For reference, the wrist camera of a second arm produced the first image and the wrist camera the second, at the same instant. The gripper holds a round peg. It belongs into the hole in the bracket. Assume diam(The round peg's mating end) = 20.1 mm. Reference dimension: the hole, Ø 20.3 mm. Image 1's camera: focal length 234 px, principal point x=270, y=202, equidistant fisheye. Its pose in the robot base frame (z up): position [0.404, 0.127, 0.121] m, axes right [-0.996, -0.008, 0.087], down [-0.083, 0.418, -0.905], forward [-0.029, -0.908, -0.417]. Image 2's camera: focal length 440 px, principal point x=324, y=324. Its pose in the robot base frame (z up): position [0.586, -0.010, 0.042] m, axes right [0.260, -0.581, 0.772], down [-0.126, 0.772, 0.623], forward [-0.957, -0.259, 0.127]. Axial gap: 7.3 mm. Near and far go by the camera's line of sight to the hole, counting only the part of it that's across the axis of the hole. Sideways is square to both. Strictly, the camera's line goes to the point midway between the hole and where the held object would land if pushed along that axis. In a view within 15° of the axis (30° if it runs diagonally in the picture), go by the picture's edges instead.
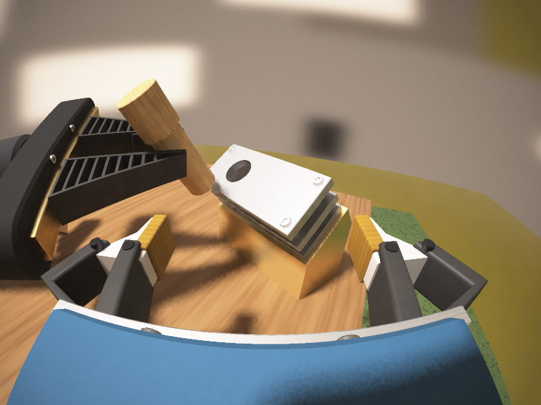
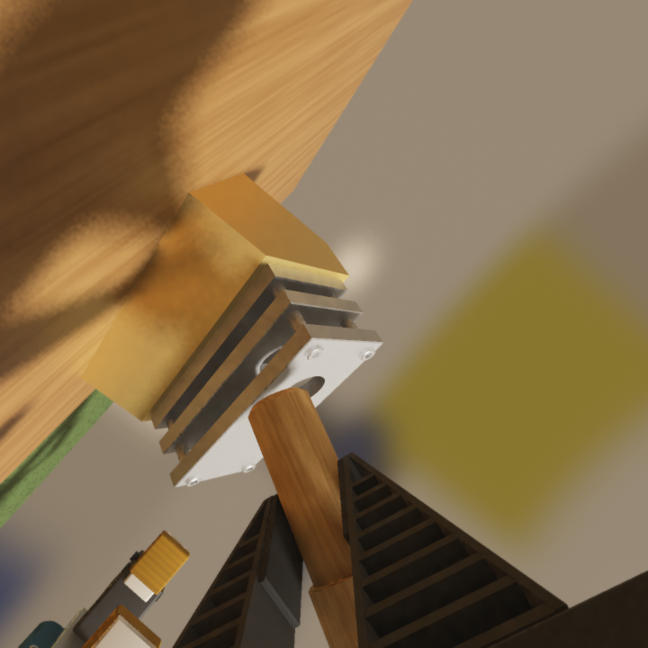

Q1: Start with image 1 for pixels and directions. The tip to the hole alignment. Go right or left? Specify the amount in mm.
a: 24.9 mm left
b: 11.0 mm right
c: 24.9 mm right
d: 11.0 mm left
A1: c
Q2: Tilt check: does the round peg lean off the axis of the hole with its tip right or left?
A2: left
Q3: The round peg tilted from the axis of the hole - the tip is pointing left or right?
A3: left
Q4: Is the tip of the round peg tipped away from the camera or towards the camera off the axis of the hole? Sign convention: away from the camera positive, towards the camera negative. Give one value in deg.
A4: +7
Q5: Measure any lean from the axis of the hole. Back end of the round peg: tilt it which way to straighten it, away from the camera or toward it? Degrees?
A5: Away from the camera, 7°
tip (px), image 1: x=203, y=185
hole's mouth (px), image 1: x=238, y=170
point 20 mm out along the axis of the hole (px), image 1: x=223, y=150
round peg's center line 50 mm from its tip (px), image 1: x=163, y=131
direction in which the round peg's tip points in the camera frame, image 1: [0.27, 0.55, 0.79]
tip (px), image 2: x=276, y=399
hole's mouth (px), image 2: x=300, y=392
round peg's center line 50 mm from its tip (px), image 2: x=345, y=563
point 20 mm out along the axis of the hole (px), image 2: x=326, y=439
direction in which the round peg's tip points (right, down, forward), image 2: [-0.42, -0.84, 0.35]
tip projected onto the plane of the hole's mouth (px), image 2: x=266, y=380
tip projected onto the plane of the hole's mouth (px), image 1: x=209, y=191
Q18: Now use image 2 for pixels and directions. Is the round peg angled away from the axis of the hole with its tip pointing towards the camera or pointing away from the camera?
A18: towards
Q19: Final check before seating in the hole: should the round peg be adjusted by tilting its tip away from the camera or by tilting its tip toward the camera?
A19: It should be adjusted by tilting its tip 8° away from the camera.
